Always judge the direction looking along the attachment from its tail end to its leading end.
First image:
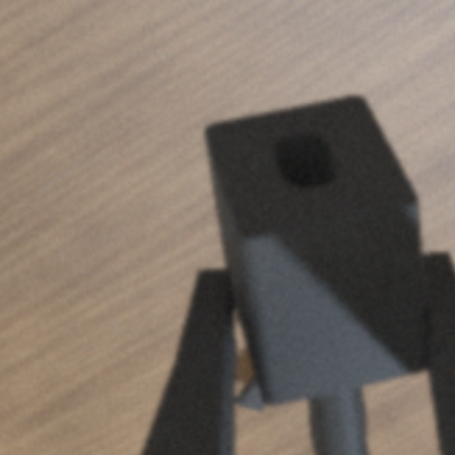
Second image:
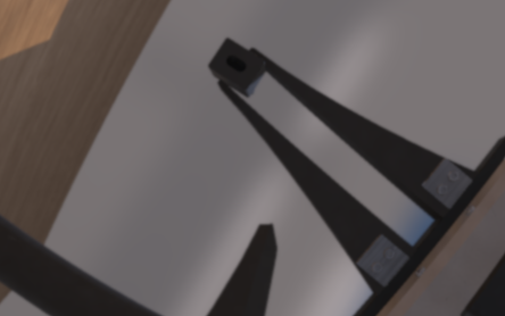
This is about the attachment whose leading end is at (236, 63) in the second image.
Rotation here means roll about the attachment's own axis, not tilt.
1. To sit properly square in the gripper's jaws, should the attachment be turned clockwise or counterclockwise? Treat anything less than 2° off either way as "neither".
Counterclockwise
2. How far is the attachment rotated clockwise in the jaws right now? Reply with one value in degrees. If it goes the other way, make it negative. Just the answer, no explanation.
11
